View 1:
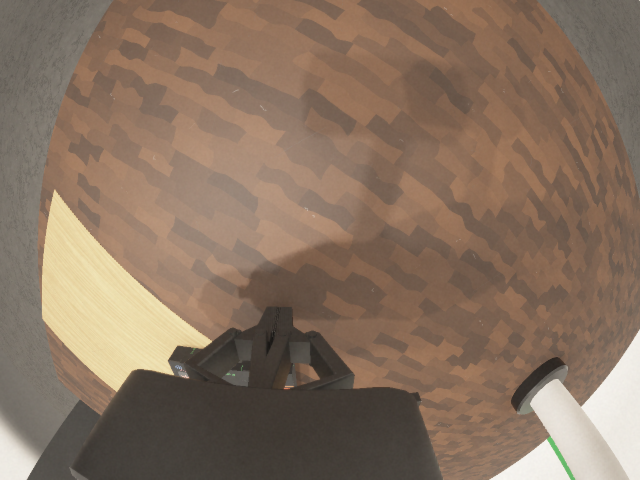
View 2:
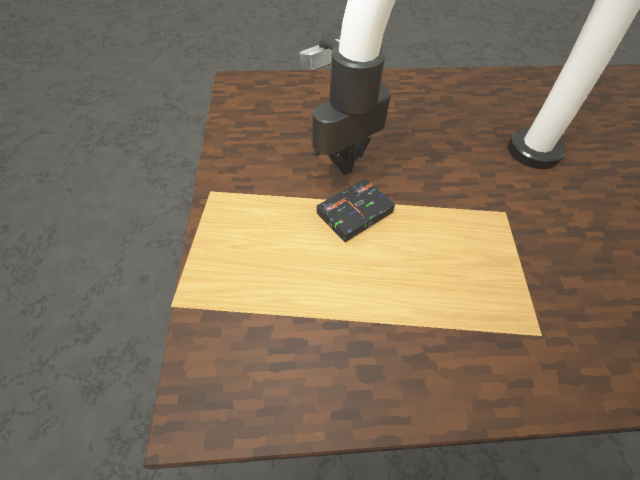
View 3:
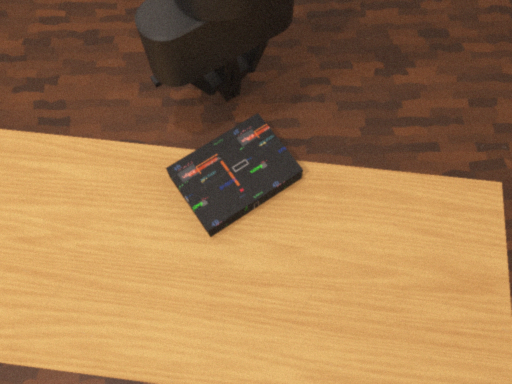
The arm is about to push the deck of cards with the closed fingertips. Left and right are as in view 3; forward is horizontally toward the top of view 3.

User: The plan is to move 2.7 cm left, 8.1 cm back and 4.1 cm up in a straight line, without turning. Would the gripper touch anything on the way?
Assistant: No.
